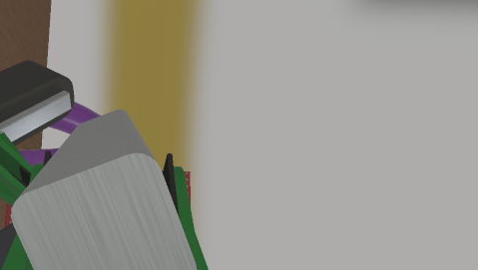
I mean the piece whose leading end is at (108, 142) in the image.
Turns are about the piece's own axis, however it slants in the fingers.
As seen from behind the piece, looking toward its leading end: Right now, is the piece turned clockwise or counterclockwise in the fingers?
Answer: counterclockwise

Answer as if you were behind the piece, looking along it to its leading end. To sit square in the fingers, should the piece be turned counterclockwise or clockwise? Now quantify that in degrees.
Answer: clockwise, 22°

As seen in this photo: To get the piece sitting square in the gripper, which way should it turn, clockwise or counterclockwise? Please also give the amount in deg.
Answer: clockwise, 22°

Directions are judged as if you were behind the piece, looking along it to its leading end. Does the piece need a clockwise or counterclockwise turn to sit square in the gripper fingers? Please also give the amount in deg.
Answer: clockwise, 22°
